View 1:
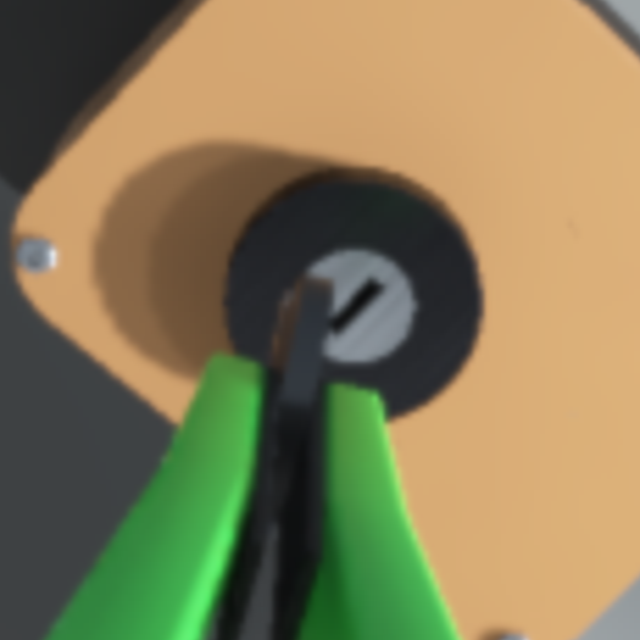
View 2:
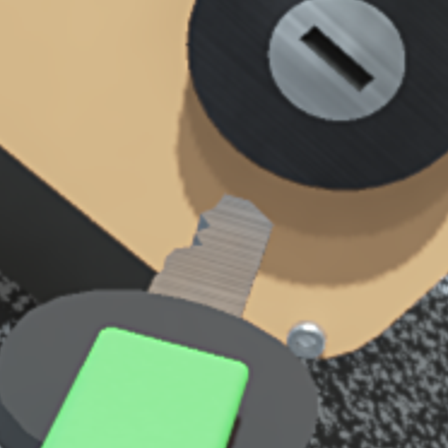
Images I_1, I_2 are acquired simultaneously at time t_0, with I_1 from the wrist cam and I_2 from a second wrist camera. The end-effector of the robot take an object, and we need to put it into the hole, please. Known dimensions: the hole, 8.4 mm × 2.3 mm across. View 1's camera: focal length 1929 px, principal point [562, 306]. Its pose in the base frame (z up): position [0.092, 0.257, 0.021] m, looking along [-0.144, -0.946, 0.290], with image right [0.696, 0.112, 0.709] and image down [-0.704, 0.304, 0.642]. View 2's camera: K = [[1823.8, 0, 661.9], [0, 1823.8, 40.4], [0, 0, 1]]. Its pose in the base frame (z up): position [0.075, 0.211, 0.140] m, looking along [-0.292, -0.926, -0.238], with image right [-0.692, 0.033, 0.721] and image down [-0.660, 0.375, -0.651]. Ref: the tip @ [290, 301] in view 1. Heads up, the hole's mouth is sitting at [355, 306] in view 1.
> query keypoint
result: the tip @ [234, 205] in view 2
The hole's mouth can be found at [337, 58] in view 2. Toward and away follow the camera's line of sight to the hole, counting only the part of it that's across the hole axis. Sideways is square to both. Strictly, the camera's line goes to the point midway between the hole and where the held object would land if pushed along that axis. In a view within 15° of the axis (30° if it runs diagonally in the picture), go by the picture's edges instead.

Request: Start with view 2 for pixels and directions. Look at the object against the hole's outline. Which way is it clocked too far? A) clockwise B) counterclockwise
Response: B

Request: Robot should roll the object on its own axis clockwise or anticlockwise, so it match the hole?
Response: clockwise

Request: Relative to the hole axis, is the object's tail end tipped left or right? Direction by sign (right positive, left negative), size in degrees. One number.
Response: 0

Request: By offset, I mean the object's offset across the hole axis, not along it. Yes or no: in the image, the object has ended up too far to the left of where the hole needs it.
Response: Yes

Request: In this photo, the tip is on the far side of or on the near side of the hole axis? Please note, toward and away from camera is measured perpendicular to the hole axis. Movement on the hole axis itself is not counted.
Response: Far side

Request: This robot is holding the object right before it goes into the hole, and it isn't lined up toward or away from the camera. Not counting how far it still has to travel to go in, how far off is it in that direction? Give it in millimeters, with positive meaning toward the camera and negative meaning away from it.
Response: -9.0 mm
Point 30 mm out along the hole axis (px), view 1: [357, 394]
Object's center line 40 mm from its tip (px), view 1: [281, 438]
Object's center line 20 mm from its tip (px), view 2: [190, 315]
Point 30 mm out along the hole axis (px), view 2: [291, 190]
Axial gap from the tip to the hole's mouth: 19.9 mm
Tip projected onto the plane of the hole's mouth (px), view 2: [270, 118]
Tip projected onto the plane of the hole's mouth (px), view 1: [294, 250]

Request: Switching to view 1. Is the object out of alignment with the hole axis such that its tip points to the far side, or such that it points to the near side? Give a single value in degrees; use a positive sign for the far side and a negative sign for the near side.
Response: 0
